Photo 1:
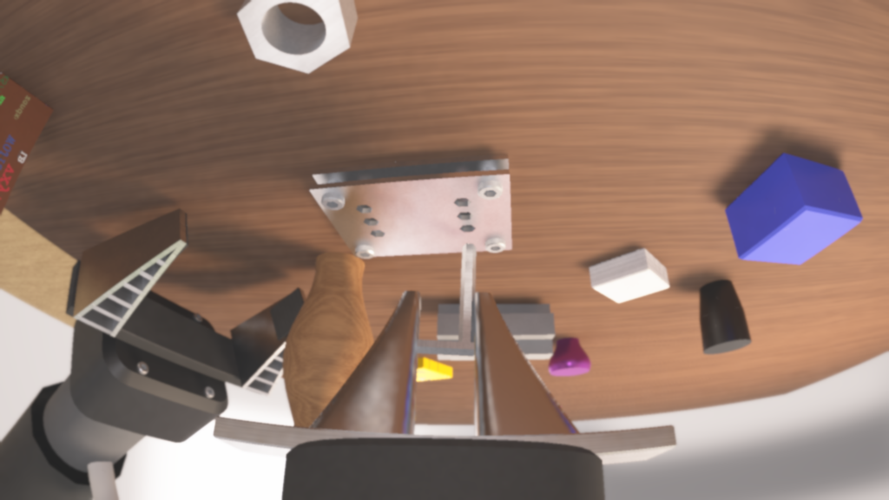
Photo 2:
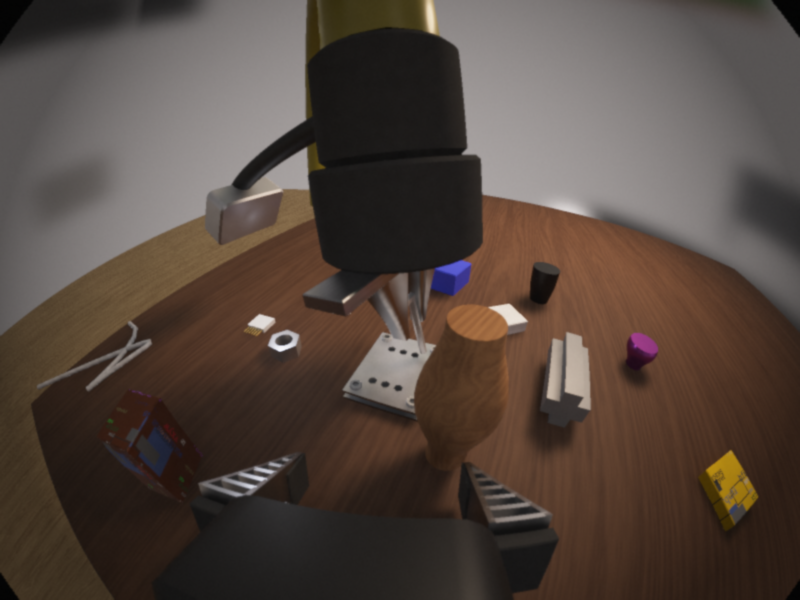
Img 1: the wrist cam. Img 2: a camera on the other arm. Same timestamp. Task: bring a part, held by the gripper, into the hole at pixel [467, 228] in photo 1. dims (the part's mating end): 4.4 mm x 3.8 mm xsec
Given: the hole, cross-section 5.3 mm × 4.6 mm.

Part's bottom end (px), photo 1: (469,246)
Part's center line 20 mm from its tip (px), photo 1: (467,297)
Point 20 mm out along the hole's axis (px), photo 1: (468,287)
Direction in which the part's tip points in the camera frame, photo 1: [0.06, -0.74, 0.67]
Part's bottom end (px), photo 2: (423,352)
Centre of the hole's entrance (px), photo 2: (415,355)
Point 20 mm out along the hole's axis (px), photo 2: (416,328)
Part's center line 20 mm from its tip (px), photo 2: (417,324)
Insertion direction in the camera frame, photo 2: [-0.03, 0.84, 0.54]
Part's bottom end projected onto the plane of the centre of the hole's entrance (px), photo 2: (423,357)
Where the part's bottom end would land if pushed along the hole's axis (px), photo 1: (469,236)
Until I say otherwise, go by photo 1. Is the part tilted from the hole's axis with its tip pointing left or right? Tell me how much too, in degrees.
2° right
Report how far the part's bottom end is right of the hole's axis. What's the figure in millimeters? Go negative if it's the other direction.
0.5
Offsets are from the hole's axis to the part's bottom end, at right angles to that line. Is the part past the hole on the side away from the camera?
Yes
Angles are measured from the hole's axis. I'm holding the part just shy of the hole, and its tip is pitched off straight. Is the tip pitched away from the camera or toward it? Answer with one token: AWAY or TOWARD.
AWAY
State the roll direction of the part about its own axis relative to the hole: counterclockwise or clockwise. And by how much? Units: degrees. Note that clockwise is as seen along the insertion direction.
Can't tell exactly from this view: somewhere between 37° clockwise and 2° clockwise. A closer look or another angle would help.
